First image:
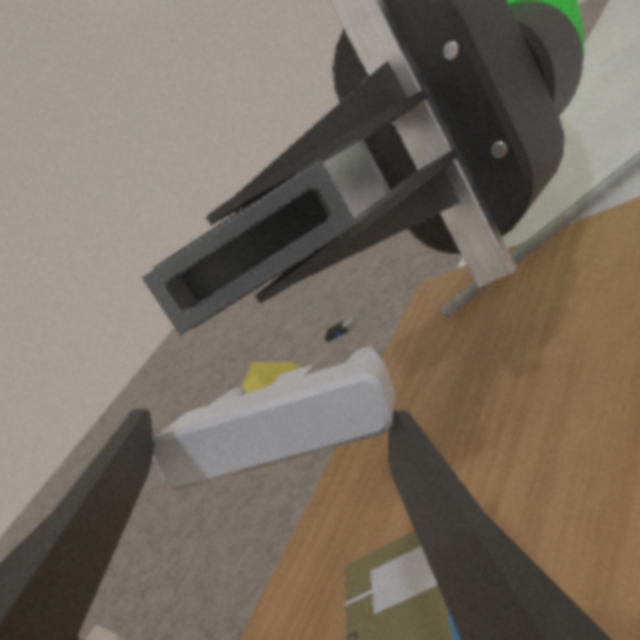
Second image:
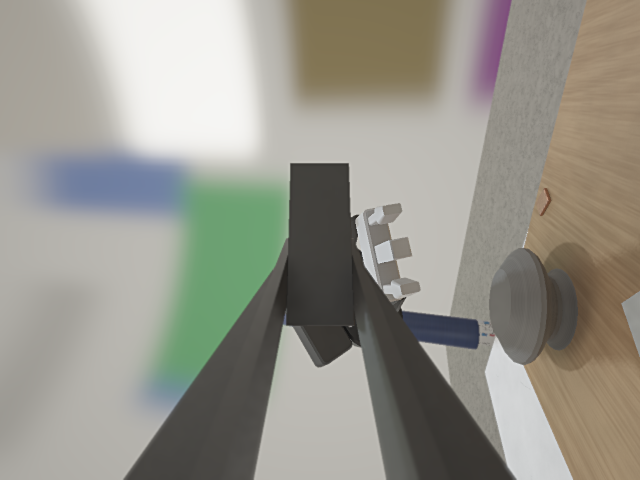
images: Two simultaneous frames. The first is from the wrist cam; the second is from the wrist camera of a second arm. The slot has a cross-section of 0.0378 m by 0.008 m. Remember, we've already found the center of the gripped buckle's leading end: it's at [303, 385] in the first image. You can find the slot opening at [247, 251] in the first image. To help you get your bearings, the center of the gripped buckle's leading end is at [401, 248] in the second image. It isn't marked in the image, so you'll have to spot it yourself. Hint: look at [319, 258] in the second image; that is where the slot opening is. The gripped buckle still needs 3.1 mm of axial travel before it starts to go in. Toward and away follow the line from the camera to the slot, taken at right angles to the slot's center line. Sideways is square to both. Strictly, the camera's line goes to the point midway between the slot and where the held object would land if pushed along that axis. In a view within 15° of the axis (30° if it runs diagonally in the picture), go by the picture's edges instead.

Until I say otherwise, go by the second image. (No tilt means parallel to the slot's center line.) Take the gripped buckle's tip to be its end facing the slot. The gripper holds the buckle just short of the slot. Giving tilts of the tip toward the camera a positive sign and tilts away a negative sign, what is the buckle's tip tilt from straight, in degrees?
+4.2°
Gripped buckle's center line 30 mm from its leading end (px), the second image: [377, 255]
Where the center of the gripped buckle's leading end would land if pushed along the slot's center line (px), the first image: [303, 381]
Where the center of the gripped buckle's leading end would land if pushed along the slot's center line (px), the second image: [403, 245]
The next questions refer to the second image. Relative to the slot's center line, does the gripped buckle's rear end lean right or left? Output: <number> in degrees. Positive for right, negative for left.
-9.6
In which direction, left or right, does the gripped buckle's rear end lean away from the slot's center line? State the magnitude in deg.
Left, 9.6 degrees
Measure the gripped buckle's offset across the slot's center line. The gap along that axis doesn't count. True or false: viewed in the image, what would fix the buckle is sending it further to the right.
False
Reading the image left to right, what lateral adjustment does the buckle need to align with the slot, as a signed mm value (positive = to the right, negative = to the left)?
-24 mm
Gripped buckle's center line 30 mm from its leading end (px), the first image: [273, 424]
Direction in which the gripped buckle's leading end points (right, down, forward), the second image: [0.12, -0.14, -0.98]
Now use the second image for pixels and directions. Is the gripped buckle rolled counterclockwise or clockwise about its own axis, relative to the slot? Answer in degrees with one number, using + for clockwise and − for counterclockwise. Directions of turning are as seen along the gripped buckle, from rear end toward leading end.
11.6
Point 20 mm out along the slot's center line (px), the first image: [239, 257]
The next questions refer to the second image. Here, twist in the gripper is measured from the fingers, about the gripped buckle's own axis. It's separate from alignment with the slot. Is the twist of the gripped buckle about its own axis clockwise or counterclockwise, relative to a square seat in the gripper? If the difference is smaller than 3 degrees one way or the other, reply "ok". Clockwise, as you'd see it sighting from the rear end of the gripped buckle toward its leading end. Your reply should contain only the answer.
Counterclockwise
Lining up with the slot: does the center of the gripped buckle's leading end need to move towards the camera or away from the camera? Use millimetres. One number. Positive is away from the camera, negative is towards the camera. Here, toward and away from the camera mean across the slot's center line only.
-18
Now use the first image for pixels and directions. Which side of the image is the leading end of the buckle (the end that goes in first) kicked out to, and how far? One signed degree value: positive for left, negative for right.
-10.4°
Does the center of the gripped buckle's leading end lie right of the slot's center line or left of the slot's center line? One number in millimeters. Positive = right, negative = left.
12
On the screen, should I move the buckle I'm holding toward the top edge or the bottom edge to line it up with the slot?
top
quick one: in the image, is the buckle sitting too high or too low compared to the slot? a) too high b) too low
b
